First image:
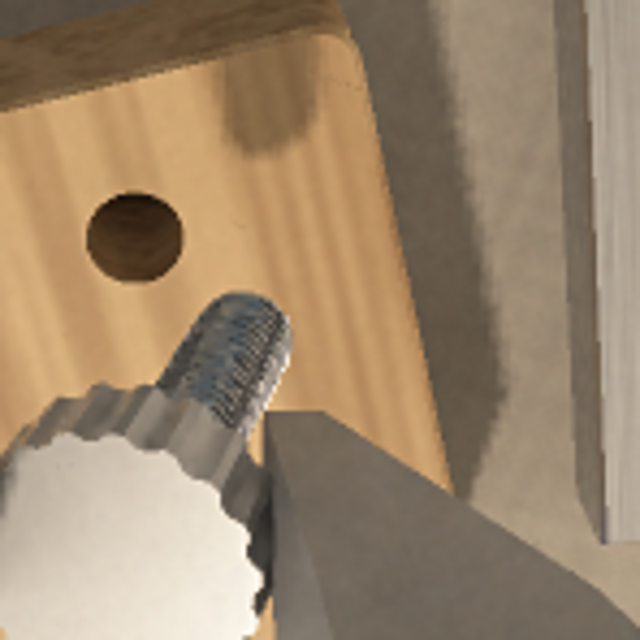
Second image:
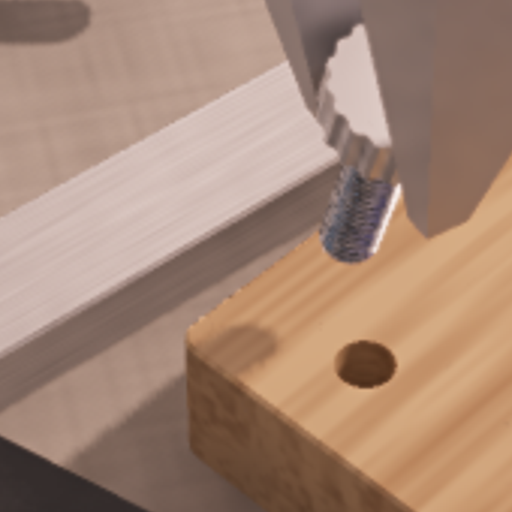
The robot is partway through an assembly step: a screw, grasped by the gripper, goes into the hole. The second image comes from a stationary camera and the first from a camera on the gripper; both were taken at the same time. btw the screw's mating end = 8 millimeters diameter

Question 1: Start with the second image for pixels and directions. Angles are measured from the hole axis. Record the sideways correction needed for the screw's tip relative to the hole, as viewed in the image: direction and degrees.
Right, 10°
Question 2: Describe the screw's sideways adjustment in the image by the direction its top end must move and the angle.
Left, 10°
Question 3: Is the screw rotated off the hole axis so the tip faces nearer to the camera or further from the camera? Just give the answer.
Further
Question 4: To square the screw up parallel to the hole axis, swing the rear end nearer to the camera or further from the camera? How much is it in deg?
14° further
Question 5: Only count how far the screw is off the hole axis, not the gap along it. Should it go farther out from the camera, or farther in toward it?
Farther in toward the camera, 8.5 mm.
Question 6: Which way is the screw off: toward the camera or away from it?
Away from the camera, 8.5 mm.
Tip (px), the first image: (246, 335)
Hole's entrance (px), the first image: (135, 238)
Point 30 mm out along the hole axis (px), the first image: (137, 391)
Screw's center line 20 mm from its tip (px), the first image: (179, 451)
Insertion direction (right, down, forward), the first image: [0.00, -0.41, 0.91]
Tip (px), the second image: (347, 239)
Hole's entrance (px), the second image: (365, 364)
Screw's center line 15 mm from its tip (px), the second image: (370, 179)
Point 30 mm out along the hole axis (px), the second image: (372, 204)
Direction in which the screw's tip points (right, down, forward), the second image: [-0.14, 0.47, 0.87]
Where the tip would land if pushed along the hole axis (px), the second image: (345, 316)
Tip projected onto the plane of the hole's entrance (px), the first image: (235, 264)
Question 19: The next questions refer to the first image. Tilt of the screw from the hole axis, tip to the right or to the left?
Right
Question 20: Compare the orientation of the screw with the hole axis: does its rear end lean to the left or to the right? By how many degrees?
17° left
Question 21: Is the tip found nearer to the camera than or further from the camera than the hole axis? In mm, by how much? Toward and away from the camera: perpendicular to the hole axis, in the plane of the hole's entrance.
3.2 mm further
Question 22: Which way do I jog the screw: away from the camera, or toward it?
toward
